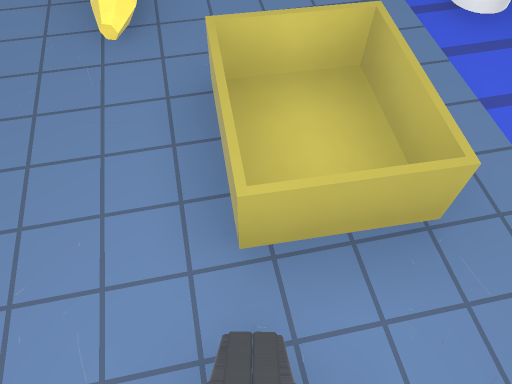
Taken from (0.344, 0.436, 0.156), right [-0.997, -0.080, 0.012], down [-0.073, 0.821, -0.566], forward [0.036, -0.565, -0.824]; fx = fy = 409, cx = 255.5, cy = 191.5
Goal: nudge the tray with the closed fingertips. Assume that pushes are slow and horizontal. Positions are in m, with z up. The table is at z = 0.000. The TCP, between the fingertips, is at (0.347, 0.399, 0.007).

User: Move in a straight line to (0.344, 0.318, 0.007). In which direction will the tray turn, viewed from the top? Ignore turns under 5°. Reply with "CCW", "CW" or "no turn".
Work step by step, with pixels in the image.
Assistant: The push goes from (252, 345) to (273, 166).
In the image, it goes mostly up.
The center of mass is at (315, 121). Projected to the push's height, it's at (313, 132).
The push's line passes left of the center of mass.
Pushing up, left of the center of mass, turns it clockwise.
Answer: CW

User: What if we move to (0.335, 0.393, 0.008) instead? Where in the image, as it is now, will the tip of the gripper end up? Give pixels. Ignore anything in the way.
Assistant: (286, 331)
